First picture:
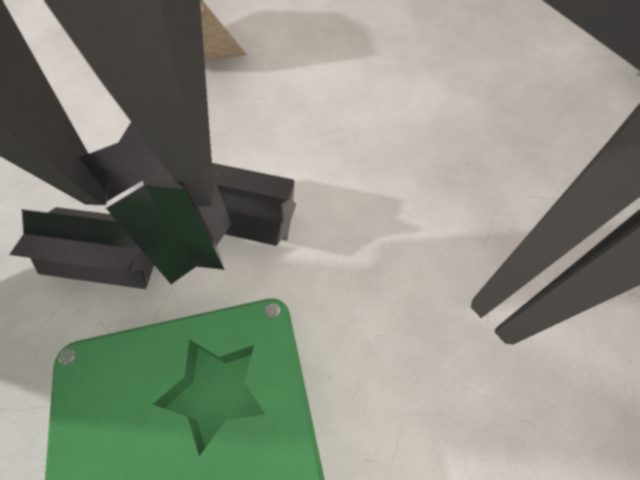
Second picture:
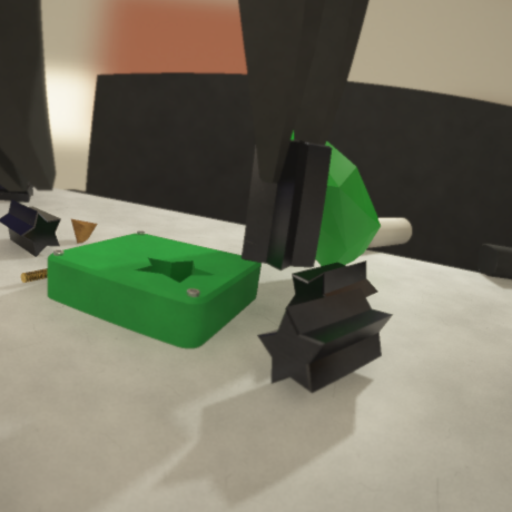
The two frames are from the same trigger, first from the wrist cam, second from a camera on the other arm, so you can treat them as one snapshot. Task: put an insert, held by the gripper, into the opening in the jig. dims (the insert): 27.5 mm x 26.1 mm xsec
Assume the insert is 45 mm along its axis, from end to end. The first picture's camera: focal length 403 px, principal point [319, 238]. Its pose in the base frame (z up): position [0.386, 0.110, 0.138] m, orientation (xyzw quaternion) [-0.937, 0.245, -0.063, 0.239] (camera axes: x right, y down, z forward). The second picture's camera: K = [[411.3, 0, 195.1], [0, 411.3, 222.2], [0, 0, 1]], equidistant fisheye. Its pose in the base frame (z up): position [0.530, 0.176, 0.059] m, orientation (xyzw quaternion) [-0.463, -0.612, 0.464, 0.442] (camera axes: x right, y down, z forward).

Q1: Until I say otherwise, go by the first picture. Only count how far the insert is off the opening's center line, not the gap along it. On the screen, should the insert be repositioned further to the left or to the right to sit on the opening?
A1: It should be repositioned further to the right.
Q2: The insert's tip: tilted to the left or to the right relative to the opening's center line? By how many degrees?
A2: 0°
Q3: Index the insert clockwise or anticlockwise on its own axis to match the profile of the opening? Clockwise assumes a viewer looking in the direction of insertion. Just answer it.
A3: anticlockwise
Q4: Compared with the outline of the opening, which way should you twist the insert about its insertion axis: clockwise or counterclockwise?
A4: Twist it counterclockwise.
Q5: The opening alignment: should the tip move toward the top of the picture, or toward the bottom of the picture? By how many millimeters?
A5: 42.4 mm down
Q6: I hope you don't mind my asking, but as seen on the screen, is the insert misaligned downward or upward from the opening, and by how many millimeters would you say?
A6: Upward, 42.4 mm
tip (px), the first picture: [193, 246]
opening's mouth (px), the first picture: [212, 389]
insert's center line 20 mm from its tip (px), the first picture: [173, 214]
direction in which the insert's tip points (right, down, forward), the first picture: [0.00, 0.48, 0.88]
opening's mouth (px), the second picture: [174, 268]
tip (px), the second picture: [276, 261]
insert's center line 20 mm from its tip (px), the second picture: [284, 208]
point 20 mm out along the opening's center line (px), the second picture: [179, 222]
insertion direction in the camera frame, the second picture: [-0.11, 0.98, 0.18]
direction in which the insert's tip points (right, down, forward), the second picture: [-0.11, 0.98, 0.18]
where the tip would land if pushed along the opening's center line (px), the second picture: [270, 294]
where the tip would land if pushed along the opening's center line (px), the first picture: [203, 263]
